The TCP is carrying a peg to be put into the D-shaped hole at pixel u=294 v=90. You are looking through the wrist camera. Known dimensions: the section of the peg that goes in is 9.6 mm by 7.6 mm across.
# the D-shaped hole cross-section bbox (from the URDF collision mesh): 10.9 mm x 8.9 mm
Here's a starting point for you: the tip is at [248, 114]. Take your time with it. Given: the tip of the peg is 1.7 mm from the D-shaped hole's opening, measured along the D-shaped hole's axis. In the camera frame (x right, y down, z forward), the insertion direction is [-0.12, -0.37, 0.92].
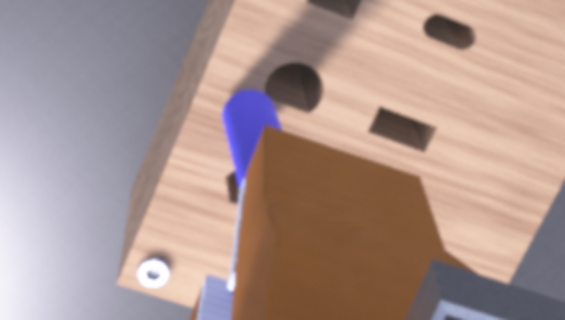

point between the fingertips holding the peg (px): [300, 255]
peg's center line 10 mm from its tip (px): [255, 136]
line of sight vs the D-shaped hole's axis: 21.8 degrees
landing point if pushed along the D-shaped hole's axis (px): [248, 110]
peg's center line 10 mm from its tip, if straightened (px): [250, 136]

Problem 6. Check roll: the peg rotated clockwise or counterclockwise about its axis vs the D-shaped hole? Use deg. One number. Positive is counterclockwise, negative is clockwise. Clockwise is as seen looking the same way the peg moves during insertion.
2.6

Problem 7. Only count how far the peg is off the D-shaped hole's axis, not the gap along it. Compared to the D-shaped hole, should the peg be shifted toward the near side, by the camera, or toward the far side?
Toward the near side, 2.9 mm.

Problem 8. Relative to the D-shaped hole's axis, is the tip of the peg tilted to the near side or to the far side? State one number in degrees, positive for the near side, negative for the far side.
1.4

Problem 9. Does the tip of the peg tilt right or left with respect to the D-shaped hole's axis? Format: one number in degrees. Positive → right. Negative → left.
-5.1

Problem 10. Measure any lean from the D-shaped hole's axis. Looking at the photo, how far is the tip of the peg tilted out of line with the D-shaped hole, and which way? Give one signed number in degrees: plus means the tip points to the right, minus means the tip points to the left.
-5.1°
